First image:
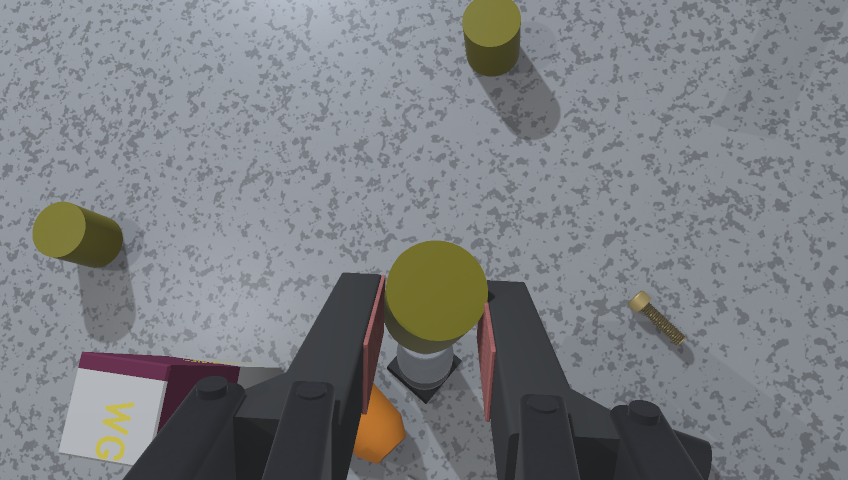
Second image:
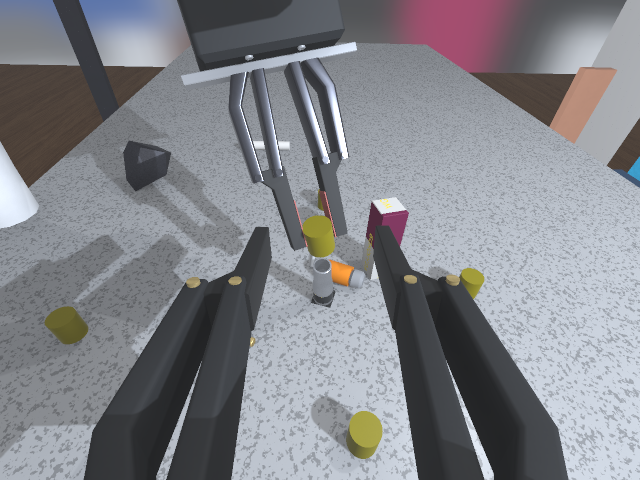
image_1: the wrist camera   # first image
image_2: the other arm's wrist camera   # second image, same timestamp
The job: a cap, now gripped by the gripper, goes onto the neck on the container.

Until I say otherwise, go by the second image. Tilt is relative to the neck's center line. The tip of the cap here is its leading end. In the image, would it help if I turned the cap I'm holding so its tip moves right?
No

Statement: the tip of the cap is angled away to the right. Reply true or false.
true

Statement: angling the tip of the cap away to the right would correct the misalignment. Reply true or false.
false

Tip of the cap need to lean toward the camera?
No

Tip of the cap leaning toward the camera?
Yes

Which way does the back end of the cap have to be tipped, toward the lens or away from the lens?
Toward the lens
